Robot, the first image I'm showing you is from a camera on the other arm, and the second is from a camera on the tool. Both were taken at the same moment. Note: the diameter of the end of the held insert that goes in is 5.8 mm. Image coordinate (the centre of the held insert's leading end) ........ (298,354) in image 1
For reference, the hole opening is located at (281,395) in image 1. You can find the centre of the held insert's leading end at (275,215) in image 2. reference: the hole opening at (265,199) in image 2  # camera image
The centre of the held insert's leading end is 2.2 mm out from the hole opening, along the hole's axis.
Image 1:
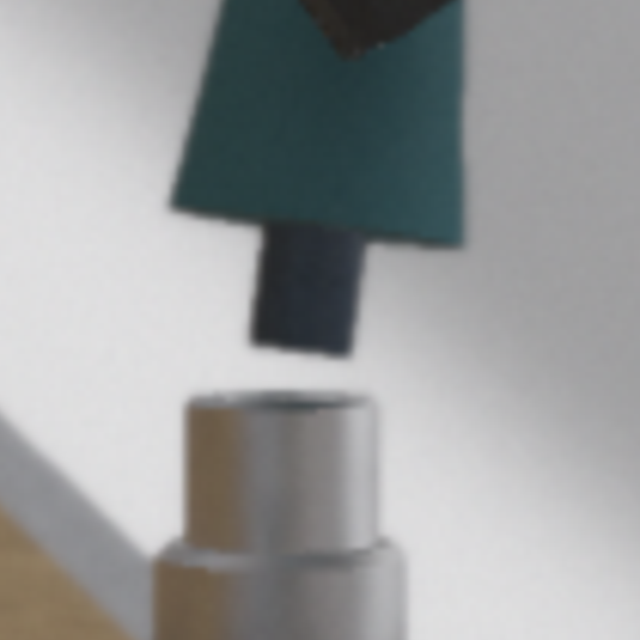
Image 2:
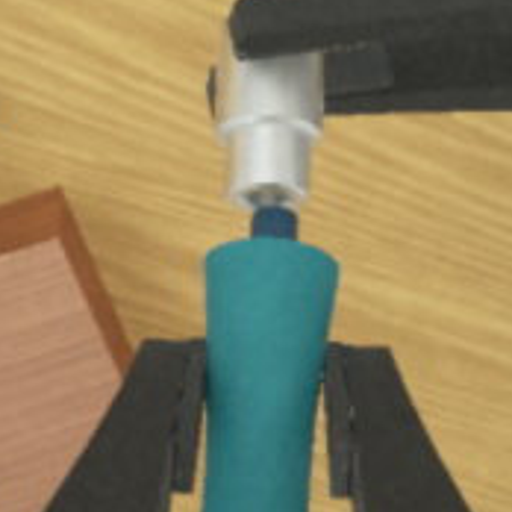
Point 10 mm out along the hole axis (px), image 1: (281,208)
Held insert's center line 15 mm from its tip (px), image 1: (334,76)
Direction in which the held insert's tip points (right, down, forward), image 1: [-0.13, 0.99, -0.11]
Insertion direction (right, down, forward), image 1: [0.00, 1.00, -0.05]
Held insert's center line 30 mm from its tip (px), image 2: (258,465)
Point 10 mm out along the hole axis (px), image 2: (263,279)
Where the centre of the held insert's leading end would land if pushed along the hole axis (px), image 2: (275,198)
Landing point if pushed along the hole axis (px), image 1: (298,396)
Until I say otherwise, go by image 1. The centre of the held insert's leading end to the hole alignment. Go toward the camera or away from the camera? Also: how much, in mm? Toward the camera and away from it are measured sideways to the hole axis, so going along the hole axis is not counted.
Away, 1.1 mm
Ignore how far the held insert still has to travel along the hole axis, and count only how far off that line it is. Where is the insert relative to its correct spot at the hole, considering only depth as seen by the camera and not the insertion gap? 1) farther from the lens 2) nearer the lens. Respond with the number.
2
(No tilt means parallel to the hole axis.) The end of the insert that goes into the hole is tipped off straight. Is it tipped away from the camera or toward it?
toward
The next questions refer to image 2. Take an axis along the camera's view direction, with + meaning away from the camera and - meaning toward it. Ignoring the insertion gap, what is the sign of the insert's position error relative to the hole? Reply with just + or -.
-
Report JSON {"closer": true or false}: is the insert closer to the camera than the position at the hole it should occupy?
{"closer": true}
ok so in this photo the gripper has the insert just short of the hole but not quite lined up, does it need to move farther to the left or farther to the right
farther to the left
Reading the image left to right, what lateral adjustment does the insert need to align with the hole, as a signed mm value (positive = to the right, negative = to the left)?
-1.2 mm
